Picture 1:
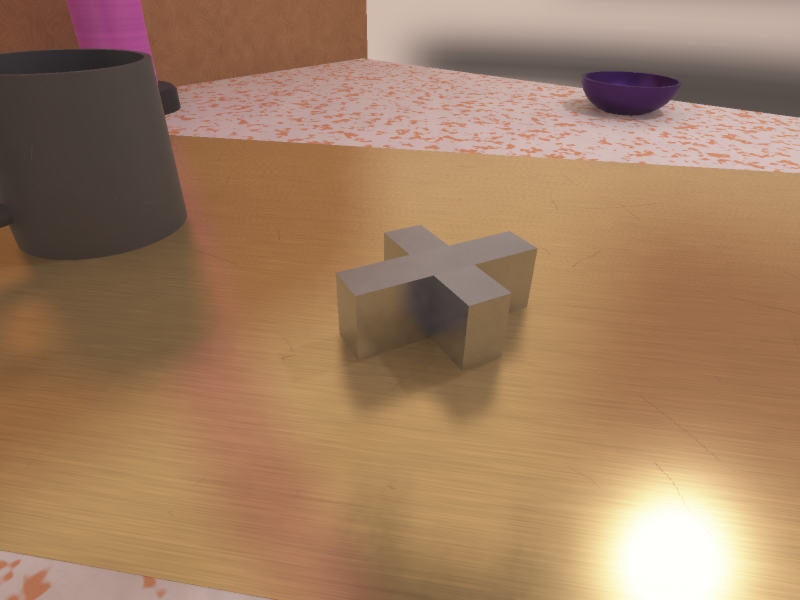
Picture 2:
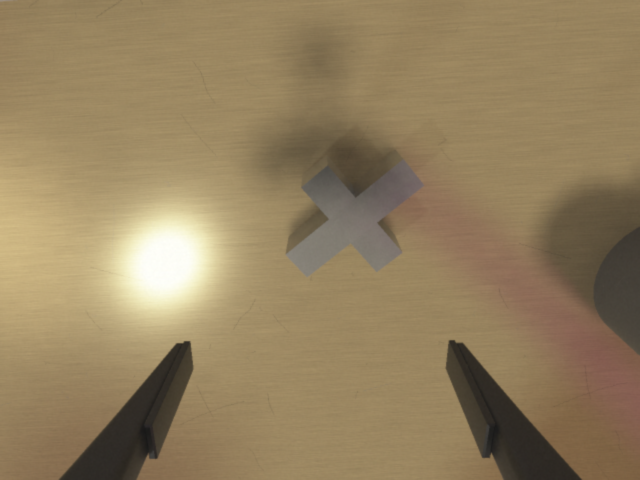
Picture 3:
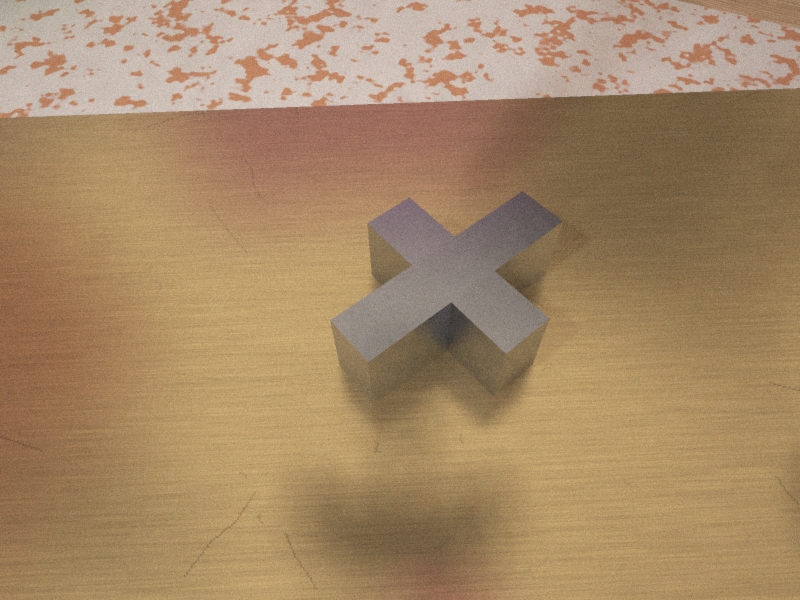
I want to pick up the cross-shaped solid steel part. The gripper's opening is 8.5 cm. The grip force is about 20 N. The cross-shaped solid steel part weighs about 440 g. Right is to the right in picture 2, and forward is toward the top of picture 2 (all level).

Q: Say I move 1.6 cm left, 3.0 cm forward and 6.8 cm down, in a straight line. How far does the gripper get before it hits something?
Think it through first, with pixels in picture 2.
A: Path of the gripper's tip: (319, 354) to (283, 209)
Height above the table: 12.1 cm to 5.3 cm
Nothing is in the way.
Answer: All the way

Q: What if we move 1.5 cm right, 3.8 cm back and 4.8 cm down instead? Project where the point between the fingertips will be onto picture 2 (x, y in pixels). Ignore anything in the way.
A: (352, 364)

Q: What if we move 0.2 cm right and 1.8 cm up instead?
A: (326, 388)
